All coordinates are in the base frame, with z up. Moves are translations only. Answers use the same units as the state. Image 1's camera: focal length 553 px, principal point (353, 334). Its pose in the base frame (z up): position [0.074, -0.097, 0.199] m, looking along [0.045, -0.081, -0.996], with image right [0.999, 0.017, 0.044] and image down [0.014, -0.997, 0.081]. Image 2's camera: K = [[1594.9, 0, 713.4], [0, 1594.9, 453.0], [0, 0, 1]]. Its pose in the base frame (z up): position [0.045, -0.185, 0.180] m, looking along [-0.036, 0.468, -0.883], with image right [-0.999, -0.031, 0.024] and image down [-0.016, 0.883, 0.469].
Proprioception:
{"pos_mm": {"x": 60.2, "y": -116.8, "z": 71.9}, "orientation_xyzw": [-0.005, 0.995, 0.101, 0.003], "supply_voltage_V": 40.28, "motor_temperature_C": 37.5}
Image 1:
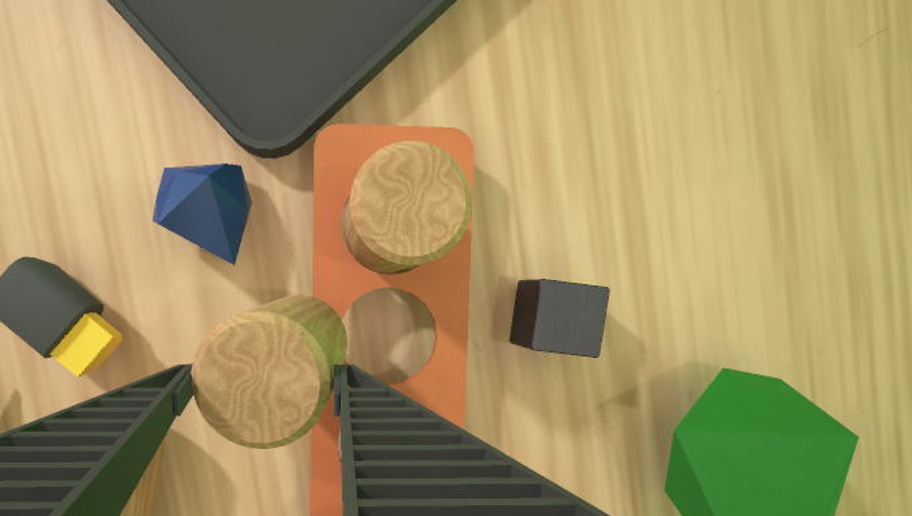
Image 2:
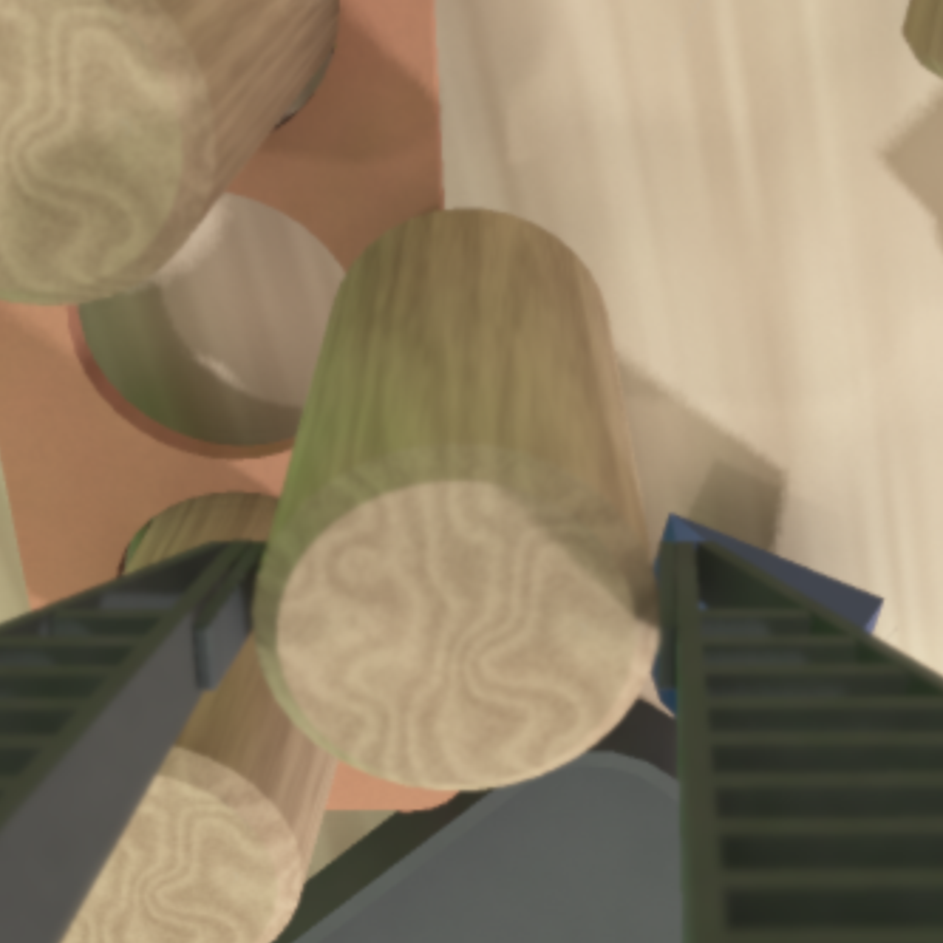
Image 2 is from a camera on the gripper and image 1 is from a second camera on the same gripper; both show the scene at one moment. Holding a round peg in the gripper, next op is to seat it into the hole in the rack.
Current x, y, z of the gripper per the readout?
{"x": 60.2, "y": -116.8, "z": 71.9}

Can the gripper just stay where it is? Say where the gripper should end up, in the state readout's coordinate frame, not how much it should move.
{"x": 60.2, "y": -116.8, "z": 71.9}
